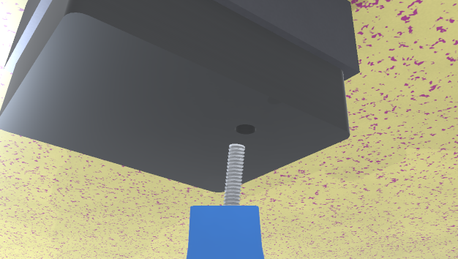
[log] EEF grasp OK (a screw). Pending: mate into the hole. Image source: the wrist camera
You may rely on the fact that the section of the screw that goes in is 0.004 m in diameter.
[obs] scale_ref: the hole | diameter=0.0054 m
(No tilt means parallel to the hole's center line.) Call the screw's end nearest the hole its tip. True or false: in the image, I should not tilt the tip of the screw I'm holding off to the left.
False
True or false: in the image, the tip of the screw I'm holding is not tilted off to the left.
True
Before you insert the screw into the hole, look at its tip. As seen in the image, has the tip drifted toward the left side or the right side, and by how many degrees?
The right side, 3.9 degrees
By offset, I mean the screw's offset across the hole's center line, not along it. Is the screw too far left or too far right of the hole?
left
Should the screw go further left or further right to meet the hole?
right
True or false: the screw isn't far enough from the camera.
True
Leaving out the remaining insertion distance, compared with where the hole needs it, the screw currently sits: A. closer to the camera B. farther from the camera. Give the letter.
A
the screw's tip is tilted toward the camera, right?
yes
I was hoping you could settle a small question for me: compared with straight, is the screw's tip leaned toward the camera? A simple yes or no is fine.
Yes
